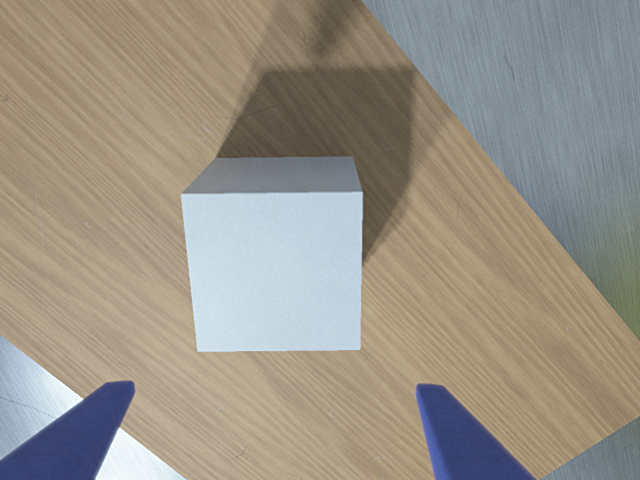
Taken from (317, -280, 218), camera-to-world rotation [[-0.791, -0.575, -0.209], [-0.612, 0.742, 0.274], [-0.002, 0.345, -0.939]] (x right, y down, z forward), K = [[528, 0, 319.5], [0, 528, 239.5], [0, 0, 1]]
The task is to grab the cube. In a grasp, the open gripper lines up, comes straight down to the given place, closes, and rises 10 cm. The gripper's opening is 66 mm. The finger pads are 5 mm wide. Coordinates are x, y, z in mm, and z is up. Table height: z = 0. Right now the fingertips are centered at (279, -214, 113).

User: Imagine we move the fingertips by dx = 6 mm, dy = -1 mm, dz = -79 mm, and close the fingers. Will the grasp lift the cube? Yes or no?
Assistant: Yes

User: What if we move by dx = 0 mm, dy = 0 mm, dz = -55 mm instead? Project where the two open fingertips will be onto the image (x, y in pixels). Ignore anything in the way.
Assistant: (189, 287) and (388, 289)
